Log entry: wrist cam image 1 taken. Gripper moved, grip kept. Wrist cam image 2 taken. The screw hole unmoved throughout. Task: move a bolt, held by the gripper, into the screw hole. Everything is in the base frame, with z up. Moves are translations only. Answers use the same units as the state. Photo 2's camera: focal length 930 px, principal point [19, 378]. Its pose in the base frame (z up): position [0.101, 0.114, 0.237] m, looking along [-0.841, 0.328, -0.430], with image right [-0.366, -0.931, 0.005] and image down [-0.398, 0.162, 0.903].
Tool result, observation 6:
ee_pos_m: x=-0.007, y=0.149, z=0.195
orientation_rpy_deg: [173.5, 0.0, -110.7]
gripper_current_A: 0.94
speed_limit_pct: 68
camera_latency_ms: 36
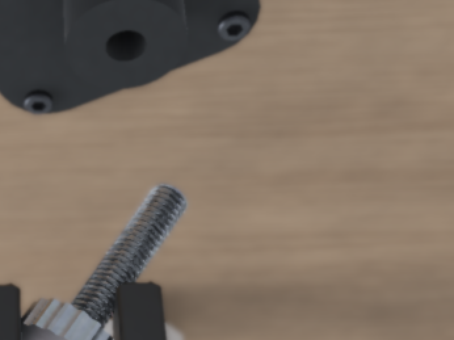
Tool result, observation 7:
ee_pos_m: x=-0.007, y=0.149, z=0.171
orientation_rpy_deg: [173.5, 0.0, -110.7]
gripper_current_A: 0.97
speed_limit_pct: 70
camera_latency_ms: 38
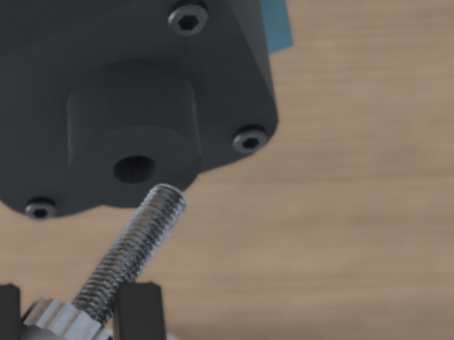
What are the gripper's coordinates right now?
x=-0.007, y=0.149, z=0.171
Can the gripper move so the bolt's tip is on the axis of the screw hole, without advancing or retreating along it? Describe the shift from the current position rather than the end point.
x=0.005, y=0.004, z=0.000
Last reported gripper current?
0.97 A
